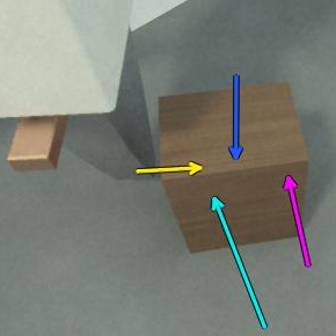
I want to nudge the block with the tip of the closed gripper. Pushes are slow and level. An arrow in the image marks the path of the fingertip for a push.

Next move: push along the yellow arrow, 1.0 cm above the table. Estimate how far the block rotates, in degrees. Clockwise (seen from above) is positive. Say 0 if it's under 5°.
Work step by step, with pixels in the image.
The push goes from (137, 171) to (199, 167).
In the image, it goes mostly right.
The center of mass is at (236, 173). Projected to the push's height, it's at (239, 197).
The push's line passes above the center of mass.
Pushing right, above the center of mass, turns it clockwise.
Answer: 6
